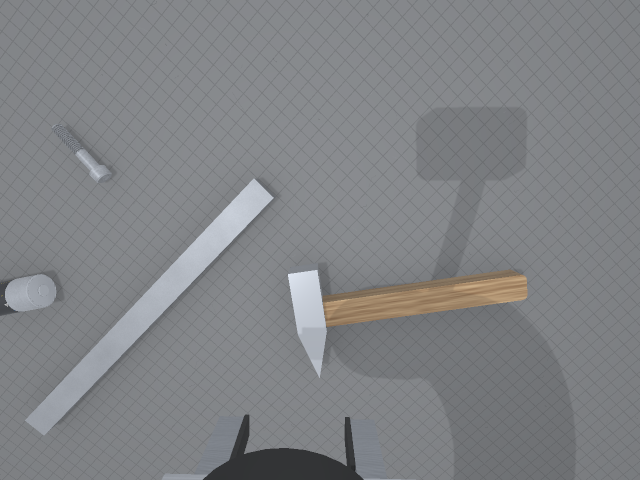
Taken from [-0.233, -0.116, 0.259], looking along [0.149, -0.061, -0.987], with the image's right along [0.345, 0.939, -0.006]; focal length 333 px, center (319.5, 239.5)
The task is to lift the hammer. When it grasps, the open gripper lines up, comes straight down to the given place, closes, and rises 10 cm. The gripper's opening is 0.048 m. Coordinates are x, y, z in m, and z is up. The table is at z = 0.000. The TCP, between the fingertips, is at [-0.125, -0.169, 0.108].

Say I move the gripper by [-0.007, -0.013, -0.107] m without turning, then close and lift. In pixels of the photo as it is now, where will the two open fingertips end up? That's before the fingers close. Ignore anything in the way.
[259, 329] and [317, 331]

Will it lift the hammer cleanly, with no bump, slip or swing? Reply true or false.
false

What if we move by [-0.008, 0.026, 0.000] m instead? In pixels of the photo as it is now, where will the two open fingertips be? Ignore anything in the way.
[291, 394] and [388, 396]

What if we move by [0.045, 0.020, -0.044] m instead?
[318, 425] and [392, 427]

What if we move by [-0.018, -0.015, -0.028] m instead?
[224, 371] and [306, 373]

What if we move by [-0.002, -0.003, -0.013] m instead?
[248, 405] and [336, 408]

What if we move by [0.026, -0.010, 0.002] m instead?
[250, 474] and [343, 477]

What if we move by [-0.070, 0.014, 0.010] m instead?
[214, 297] and [323, 299]
